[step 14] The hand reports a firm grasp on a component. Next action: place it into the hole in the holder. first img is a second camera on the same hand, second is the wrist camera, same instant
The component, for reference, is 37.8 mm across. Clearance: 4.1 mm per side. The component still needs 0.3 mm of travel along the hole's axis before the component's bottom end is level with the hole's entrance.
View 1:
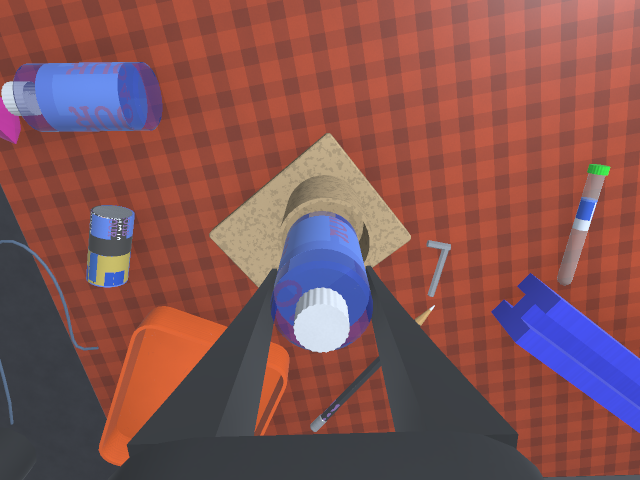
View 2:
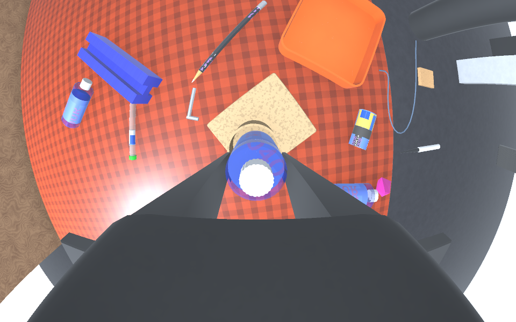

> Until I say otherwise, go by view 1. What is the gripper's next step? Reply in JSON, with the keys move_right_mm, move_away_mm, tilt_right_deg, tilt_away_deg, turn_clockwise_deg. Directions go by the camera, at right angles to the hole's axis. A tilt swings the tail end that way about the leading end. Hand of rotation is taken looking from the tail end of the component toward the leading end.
{"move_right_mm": 2.0, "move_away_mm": 0.0, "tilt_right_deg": 0, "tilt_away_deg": 0, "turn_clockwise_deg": 0}
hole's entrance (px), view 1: [325, 244]
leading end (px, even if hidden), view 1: [321, 244]
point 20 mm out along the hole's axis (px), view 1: [326, 259]
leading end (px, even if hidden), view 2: [255, 150]
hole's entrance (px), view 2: [253, 150]
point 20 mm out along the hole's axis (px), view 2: [253, 155]
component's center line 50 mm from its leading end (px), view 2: [256, 165]
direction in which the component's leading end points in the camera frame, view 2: [0.00, -0.26, 0.97]
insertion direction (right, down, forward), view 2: [0.01, -0.26, 0.97]
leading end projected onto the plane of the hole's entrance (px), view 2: [255, 150]
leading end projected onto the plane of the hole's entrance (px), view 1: [321, 244]

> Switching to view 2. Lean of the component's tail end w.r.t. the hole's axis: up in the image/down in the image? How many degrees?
0 degrees
